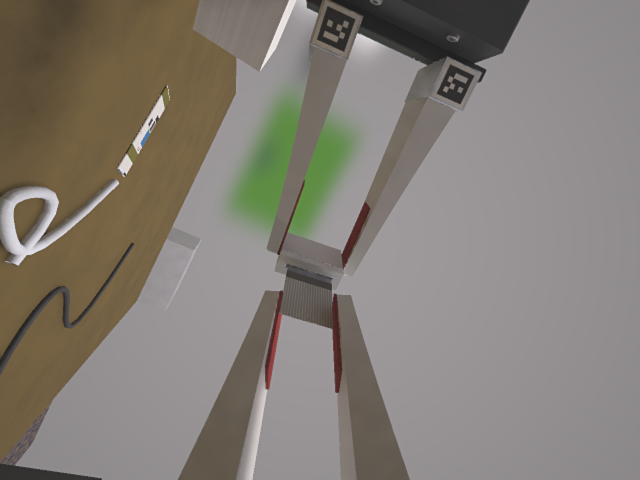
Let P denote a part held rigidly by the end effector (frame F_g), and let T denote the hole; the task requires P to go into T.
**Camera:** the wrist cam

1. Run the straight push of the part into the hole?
Yes. It's lined up and straight, so guide it straight in.
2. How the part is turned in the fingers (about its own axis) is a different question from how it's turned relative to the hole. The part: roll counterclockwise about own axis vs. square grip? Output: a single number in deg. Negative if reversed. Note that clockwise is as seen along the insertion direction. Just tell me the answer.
-17
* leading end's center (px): [309, 273]
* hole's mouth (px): [309, 272]
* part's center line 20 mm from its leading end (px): [308, 296]
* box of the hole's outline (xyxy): [285, 264, 332, 281]
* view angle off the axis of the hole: 34°
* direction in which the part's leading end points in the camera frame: [0.00, -0.46, 0.89]
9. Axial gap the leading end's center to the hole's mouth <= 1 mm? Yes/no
yes
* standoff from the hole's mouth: 0 mm
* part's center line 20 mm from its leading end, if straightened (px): [308, 296]
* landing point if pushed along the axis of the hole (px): [309, 272]
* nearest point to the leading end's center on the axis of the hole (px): [309, 273]
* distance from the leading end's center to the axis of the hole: 0 mm
